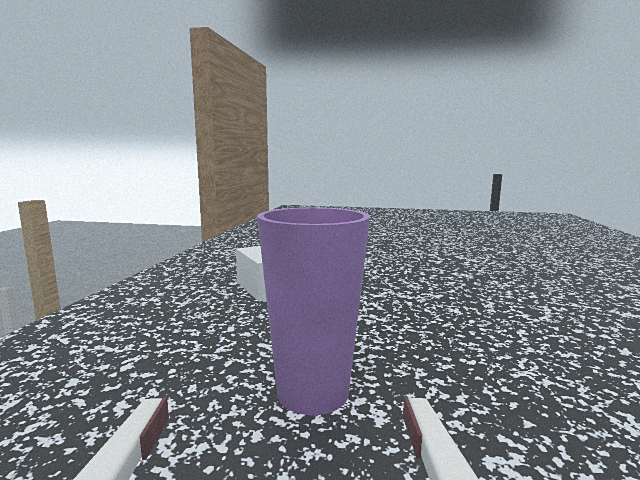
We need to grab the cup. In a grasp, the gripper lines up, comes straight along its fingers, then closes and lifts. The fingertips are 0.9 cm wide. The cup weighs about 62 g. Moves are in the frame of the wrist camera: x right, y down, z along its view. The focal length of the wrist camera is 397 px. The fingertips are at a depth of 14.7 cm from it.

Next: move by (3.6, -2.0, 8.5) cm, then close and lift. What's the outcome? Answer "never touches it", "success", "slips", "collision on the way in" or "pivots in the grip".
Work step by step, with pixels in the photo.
Open fingertips: (286, 311) and (434, 311)
Their height above the table: 5.7 cm
Way in: a finger hits the cup at (283, 315).
Answer: collision on the way in

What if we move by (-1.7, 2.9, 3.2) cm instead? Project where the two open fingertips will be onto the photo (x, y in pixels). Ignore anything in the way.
(157, 440) and (350, 440)

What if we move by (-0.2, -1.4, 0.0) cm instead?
(163, 368) and (397, 368)

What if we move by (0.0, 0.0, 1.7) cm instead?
(184, 389) and (394, 389)

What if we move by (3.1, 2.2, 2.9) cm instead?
(263, 429) and (459, 428)
